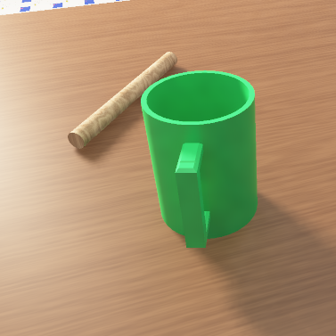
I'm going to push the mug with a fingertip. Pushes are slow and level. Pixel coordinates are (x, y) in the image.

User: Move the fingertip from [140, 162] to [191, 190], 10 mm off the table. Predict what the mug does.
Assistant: It slides along with almost no turn.
